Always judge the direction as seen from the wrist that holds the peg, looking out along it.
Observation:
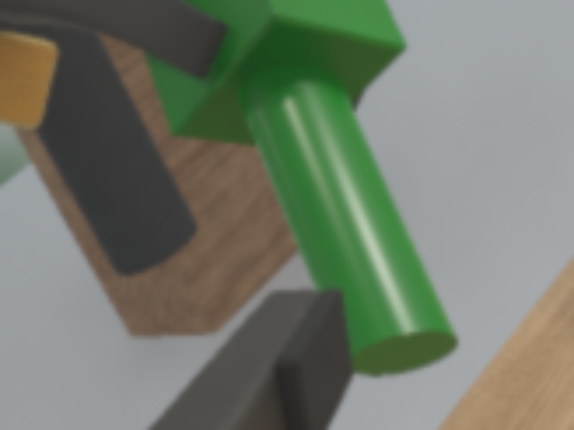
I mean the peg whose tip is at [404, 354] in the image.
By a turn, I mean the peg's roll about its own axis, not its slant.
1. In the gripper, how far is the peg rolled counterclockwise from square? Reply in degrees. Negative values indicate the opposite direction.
-6
